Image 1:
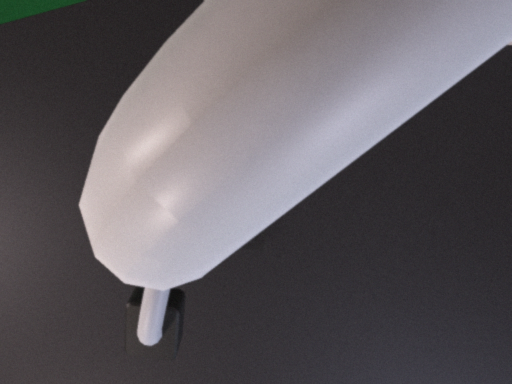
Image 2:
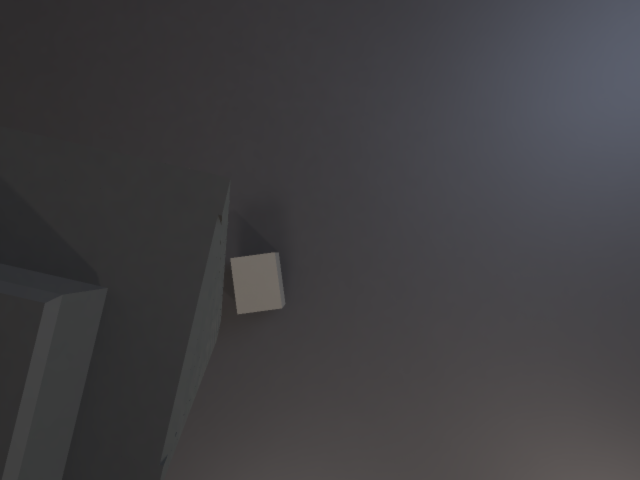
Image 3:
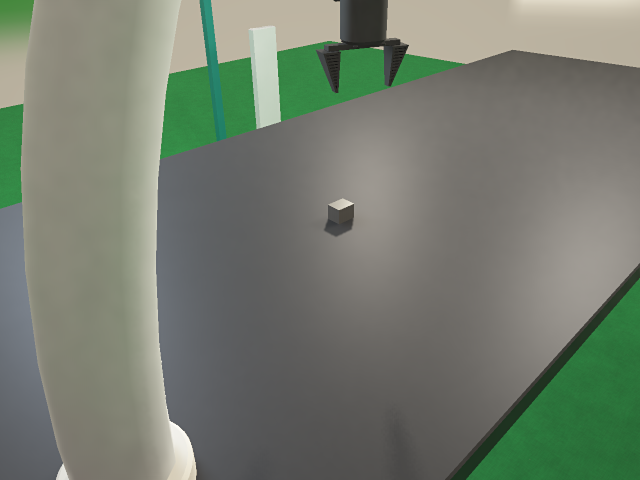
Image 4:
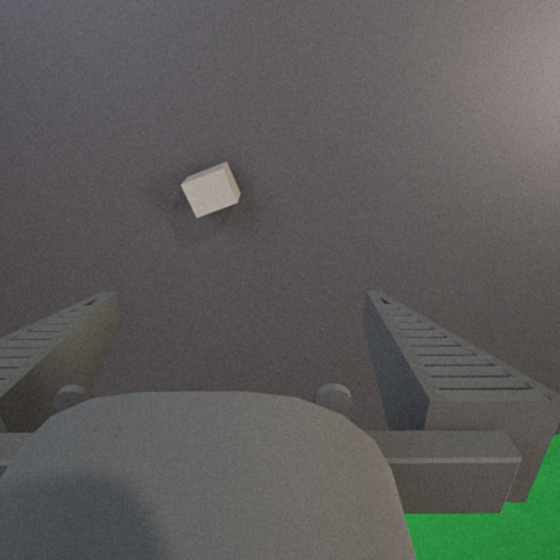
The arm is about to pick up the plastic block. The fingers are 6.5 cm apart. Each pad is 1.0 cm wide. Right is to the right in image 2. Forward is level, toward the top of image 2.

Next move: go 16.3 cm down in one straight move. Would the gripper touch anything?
Yes
